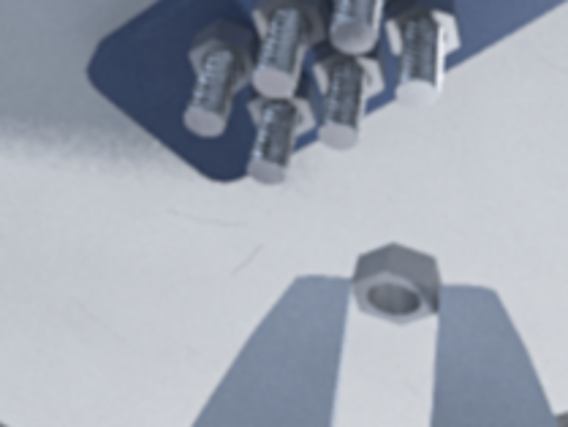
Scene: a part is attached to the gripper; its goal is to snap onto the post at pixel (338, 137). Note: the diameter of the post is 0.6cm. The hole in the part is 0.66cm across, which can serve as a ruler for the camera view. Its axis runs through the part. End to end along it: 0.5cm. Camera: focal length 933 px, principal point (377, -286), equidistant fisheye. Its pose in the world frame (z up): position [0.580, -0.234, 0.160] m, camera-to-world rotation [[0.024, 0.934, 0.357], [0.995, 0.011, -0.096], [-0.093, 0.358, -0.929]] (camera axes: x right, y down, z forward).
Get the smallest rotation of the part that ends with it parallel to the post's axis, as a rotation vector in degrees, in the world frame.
[-6, 4, 0]

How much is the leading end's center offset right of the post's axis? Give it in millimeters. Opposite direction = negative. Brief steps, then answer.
Leading end at (401, 268), post at (338, 137)
Gap along the axis ≈ 20.9 mm
Pushed straight on, it lands at (412, 149)
Its miss has a component of 75.0 px right
Scale that way ≈ 7.24 px/mm
Offset = 75.0 / 7.24 = 10.4 mm
Answer: 10.4

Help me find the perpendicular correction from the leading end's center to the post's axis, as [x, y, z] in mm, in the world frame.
[-1.6, -10.2, 0.0]

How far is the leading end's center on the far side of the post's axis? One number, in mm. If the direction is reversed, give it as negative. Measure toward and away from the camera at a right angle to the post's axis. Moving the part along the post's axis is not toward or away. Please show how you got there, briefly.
Leading end at (401, 268), post at (338, 137)
Gap along the axis ≈ 20.9 mm
Pushed straight on, it lands at (412, 149)
Its miss has a component of 2.0 px farther from the camera
Scale that way ≈ 4.72 px/mm
Offset = 2.0 / 4.72 = 0.4 mm
Answer: 0.4

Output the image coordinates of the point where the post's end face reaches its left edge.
(317, 134)

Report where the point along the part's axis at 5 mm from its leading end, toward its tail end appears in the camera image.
(393, 299)

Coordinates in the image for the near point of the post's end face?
(339, 123)

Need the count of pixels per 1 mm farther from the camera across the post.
4.7

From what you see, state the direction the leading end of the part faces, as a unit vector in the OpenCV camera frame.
[0.20, -0.29, 0.94]

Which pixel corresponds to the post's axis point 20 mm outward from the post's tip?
(318, 250)

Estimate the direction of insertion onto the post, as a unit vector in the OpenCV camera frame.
[0.09, -0.36, 0.93]

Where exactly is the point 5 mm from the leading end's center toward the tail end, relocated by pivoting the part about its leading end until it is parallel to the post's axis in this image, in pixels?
(397, 301)
